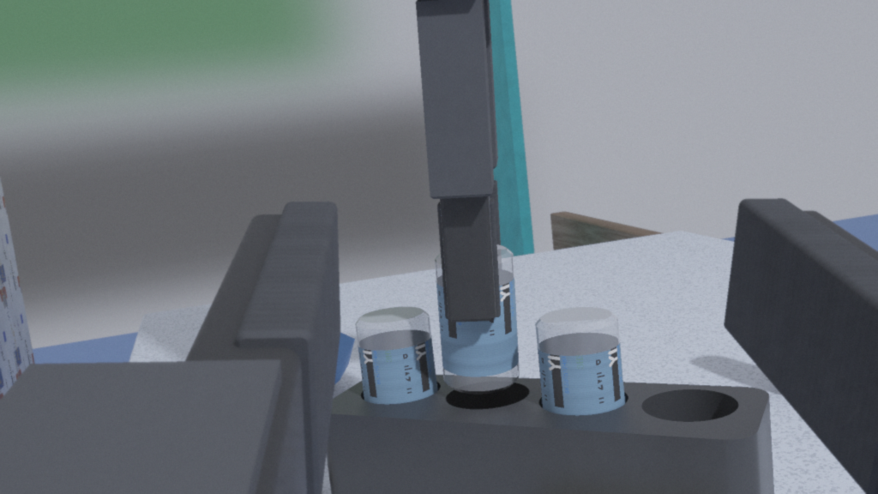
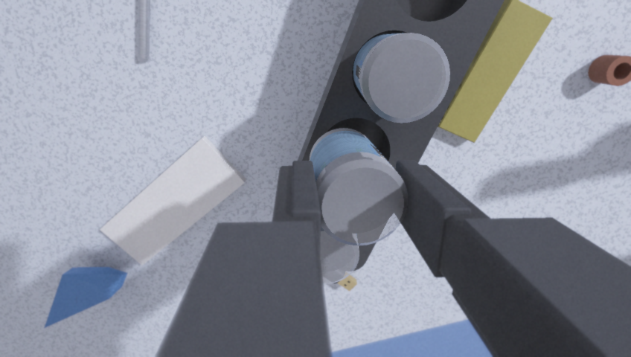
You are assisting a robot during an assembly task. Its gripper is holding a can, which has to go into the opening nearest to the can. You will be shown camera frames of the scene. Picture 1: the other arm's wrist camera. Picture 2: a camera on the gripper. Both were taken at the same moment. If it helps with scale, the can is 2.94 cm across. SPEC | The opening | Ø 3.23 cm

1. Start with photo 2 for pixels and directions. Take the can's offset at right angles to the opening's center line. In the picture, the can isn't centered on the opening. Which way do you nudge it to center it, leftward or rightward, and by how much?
Rightward, 6 mm
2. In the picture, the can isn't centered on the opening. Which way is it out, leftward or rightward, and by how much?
Leftward, 6 mm
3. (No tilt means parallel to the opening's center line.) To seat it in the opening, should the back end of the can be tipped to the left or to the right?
left
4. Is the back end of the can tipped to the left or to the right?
right
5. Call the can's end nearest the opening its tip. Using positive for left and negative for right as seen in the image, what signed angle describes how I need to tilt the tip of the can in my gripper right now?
-5°
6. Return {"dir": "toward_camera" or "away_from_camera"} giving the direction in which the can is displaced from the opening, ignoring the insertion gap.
{"dir": "away_from_camera"}
